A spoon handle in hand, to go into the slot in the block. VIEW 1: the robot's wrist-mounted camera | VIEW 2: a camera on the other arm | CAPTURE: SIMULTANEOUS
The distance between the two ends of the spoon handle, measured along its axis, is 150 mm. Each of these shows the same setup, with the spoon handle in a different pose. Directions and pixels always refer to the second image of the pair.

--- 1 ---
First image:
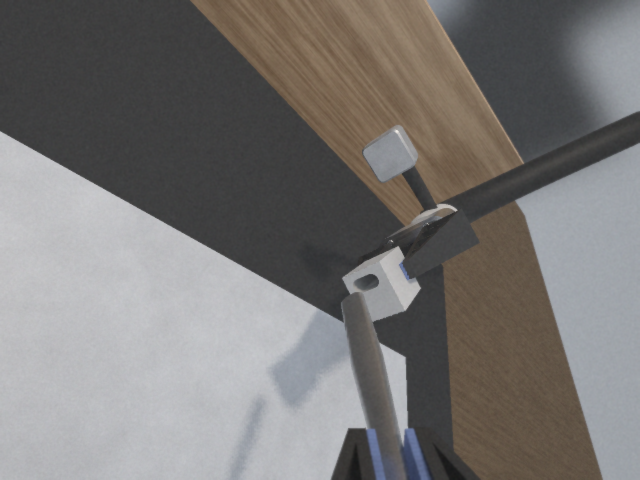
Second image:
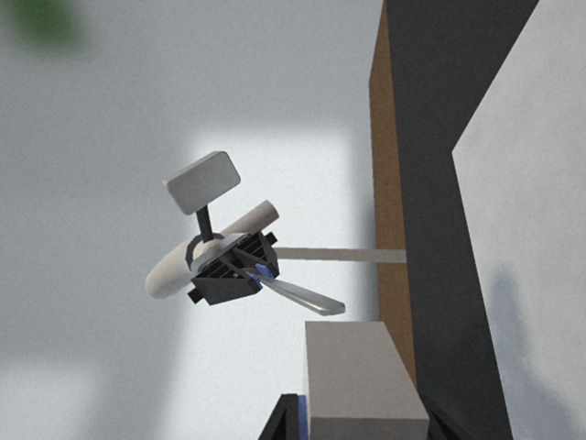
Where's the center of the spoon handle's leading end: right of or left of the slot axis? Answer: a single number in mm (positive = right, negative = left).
0.3
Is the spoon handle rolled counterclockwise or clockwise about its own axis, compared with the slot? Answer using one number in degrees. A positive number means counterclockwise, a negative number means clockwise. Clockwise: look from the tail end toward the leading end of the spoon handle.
-1
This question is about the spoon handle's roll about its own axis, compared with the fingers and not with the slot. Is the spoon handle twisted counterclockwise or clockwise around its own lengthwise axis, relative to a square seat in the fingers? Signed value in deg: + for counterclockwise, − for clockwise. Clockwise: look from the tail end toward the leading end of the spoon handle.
31
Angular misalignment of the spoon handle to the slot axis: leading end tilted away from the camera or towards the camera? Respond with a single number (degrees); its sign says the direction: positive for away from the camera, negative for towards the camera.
-11
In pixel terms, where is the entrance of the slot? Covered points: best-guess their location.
(344, 342)

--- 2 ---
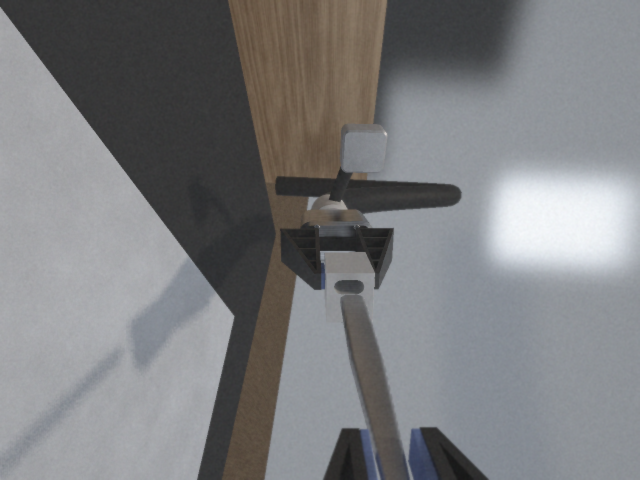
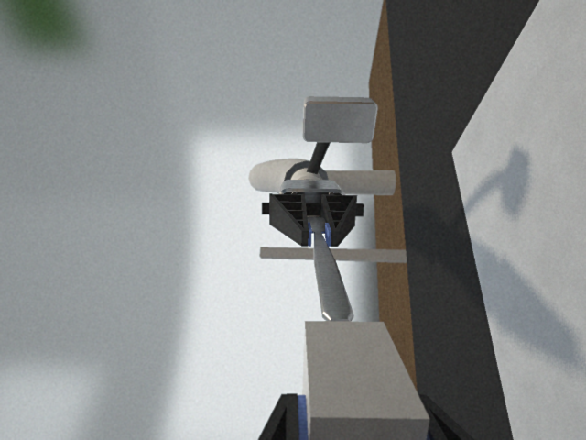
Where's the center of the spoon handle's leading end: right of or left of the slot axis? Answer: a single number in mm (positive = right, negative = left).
0.0
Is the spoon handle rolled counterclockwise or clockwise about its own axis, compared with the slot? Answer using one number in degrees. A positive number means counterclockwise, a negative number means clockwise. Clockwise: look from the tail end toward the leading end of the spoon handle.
0
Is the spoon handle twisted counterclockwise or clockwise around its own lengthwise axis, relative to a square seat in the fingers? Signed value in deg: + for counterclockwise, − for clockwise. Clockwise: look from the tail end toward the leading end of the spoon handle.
0
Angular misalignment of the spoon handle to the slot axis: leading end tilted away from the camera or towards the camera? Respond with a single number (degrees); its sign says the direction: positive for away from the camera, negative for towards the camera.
0
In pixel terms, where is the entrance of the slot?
(344, 342)
